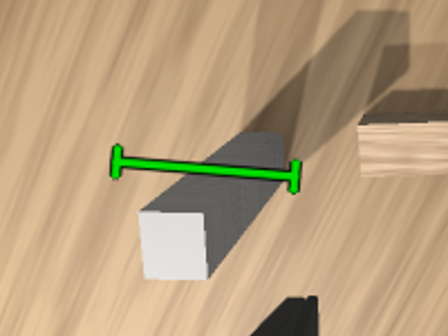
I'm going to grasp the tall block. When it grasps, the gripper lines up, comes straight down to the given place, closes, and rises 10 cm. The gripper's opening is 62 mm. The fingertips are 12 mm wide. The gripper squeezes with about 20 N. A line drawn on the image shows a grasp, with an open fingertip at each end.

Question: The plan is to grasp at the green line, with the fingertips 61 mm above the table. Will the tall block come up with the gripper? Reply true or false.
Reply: true
